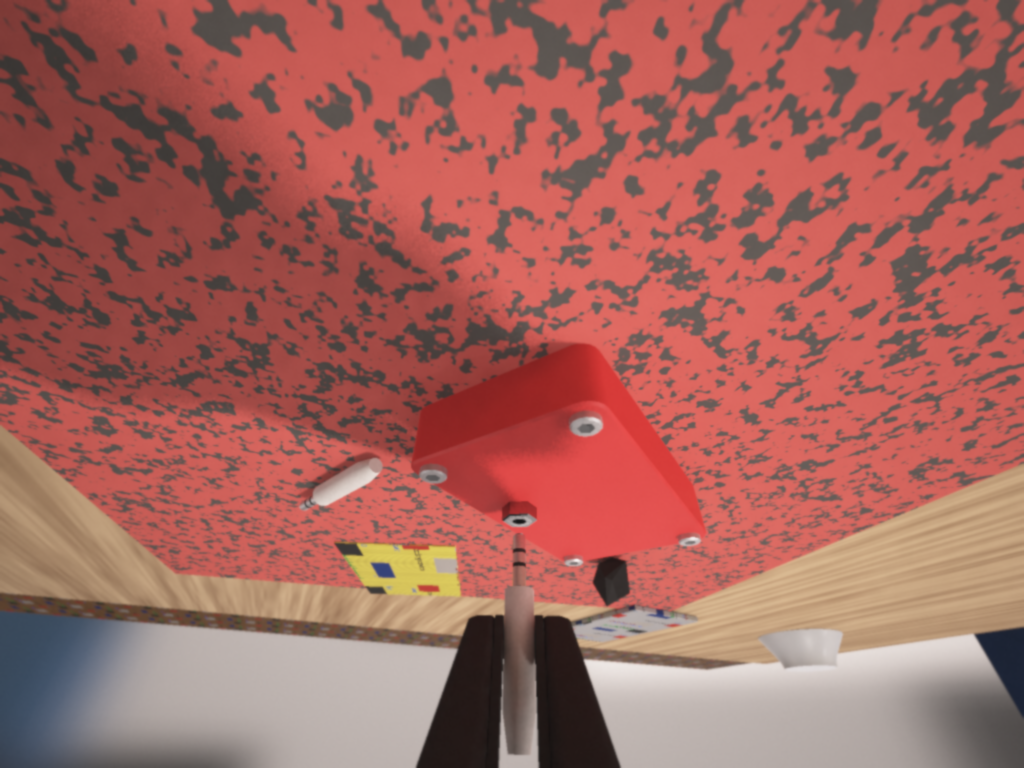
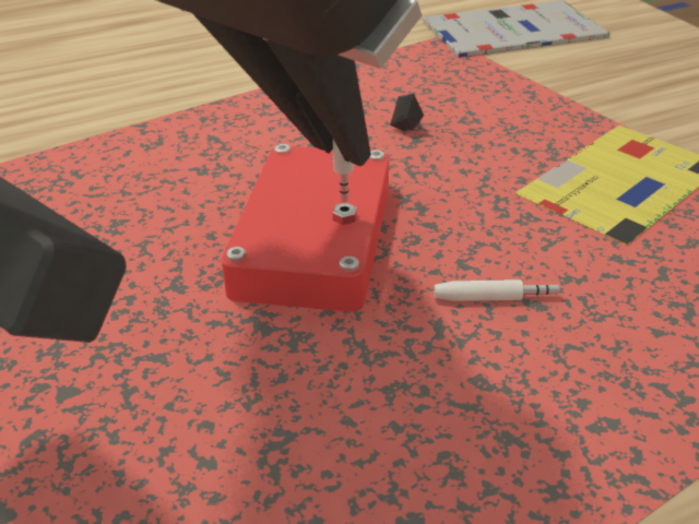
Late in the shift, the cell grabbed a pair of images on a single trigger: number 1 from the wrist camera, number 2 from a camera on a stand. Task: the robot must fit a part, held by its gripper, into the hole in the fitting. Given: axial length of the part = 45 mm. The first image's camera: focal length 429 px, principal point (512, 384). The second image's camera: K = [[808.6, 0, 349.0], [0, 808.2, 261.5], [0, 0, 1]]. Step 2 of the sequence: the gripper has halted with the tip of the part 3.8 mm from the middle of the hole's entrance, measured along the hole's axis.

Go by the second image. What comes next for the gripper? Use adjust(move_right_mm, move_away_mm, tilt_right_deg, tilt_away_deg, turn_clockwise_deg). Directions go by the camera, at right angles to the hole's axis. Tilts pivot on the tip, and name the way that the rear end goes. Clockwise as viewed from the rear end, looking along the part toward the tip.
adjust(0.1, 0.2, 0, 0, 0)
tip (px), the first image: (519, 534)
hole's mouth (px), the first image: (519, 521)
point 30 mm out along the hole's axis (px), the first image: (519, 646)
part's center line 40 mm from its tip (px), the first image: (519, 721)
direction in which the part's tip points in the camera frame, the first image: [0.01, -0.77, 0.64]
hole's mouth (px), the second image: (344, 209)
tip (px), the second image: (344, 200)
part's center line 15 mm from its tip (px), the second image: (343, 166)
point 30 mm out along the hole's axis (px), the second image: (343, 138)
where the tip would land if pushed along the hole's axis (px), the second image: (344, 209)
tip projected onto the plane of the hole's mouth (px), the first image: (519, 521)

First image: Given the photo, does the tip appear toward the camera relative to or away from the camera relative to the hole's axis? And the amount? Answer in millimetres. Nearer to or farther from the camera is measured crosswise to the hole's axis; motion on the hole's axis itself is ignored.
0 mm

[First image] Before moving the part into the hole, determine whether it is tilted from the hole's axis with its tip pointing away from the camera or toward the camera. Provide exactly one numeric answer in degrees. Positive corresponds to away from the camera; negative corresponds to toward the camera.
0
